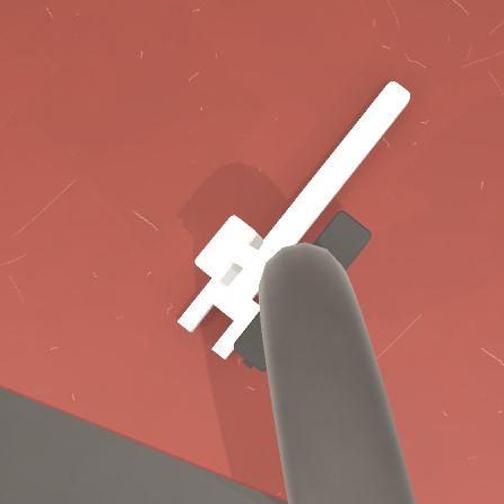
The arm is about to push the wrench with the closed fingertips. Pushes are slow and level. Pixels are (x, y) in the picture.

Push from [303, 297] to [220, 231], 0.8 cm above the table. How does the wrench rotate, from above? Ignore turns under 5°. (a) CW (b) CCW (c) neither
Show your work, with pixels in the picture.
In the picture, it goes mostly left.
The center of mass is at [294, 224].
The push's line passes below the center of mass.
Pushing left, below the center of mass, turns it clockwise.
Answer: a
